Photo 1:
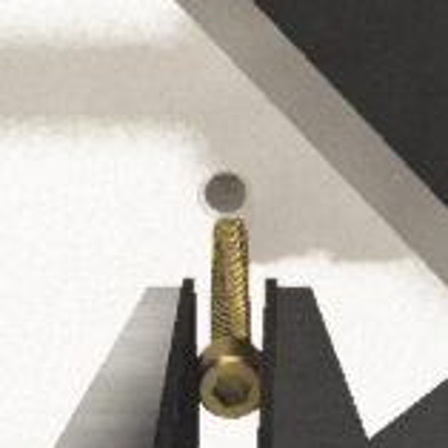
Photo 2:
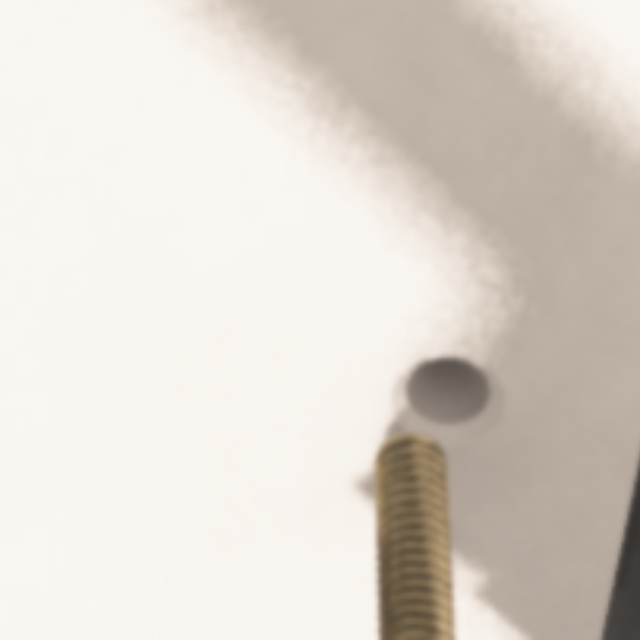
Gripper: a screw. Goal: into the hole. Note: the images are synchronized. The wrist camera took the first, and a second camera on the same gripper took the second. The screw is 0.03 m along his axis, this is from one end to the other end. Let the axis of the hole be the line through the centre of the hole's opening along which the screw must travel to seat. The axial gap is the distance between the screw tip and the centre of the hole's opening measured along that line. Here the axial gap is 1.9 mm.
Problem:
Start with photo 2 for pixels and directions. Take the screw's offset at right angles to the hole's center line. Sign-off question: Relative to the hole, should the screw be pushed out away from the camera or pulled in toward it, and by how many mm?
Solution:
In toward the camera, 2.4 mm

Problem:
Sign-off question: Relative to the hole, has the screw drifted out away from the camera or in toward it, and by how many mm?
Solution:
Out away from the camera, 2.4 mm

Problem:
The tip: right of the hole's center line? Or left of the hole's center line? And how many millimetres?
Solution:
Left, 2.0 mm

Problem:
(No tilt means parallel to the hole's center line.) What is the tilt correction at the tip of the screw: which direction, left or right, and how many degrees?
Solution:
Right, 2°

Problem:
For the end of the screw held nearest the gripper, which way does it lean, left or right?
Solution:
right

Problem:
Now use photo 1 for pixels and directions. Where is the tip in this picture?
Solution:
[229, 231]

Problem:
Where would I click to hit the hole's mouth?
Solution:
[225, 196]

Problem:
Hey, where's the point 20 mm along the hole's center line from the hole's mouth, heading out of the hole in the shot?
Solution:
[214, 291]

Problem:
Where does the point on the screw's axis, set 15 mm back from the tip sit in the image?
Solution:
[230, 304]

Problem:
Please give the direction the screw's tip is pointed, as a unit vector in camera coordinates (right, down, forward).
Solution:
[-0.02, -0.24, 0.97]

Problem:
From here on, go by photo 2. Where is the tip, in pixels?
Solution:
[410, 458]

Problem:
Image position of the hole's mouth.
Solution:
[447, 400]

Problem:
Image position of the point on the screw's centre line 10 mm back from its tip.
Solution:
[415, 596]

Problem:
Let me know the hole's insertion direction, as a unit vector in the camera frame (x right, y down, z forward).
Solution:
[0.06, -0.47, 0.88]

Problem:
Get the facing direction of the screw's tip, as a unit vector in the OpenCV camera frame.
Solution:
[0.03, -0.50, 0.87]

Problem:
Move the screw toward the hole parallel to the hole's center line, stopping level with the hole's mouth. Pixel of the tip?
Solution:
[410, 434]

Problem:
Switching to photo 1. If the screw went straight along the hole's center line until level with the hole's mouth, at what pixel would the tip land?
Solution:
[230, 223]
